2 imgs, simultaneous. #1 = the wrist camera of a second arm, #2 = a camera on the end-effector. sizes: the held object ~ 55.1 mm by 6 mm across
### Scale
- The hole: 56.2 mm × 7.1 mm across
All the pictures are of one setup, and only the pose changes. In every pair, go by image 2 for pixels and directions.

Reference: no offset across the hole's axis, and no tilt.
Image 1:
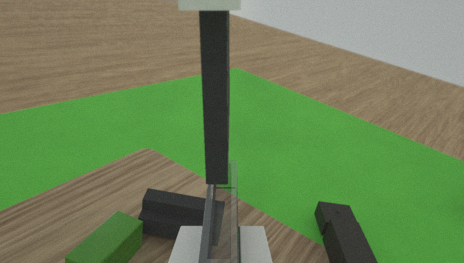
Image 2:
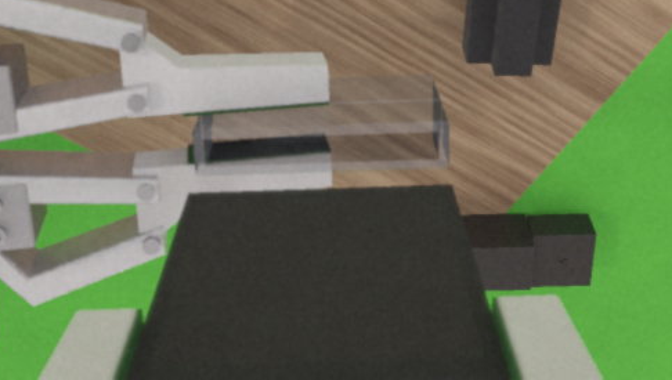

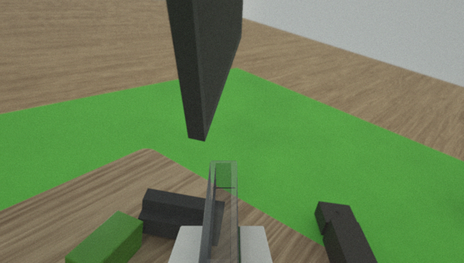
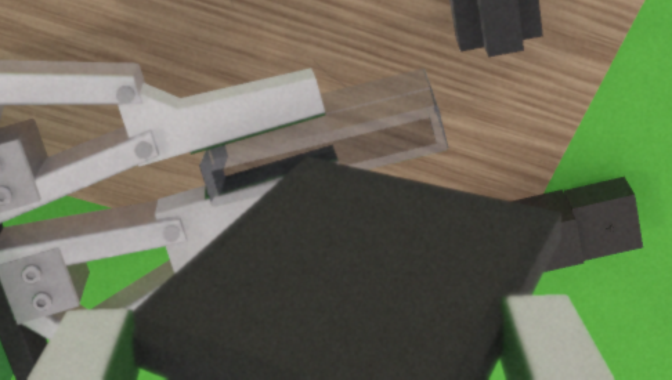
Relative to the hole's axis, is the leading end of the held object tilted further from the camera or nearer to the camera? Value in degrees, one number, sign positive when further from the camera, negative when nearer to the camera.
-6.6
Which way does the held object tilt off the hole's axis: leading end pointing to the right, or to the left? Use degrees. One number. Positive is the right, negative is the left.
28.9
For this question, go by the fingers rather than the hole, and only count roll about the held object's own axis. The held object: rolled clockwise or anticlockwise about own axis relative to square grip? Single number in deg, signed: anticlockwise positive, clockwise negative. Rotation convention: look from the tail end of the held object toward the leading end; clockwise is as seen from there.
1.5
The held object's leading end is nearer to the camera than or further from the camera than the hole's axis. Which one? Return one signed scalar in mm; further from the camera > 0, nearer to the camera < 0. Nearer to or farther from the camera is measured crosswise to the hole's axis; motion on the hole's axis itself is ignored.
-5
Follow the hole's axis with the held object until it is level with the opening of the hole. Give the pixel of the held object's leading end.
(411, 129)
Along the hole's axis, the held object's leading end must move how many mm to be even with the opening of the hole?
39 mm

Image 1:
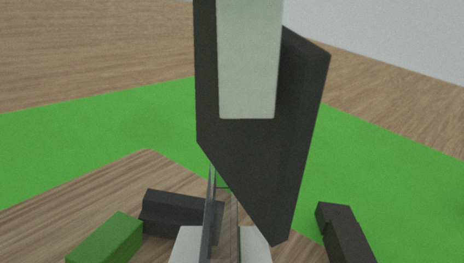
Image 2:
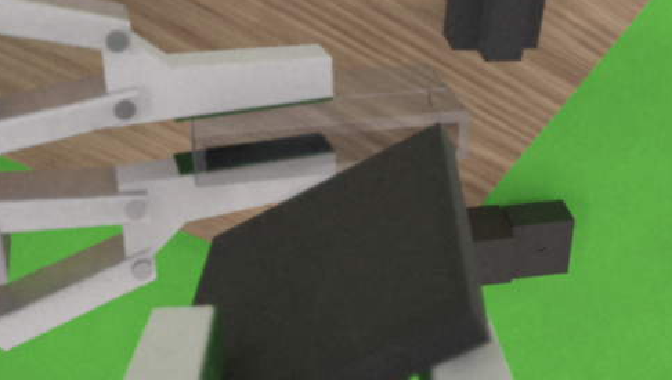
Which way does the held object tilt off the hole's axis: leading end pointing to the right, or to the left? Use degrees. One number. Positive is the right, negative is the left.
12.2
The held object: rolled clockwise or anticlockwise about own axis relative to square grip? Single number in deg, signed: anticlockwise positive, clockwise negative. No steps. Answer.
29.0
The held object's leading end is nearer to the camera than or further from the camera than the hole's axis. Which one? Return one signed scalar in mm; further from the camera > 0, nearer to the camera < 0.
4
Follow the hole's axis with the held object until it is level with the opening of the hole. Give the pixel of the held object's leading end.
(323, 171)
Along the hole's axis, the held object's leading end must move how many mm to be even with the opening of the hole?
9 mm
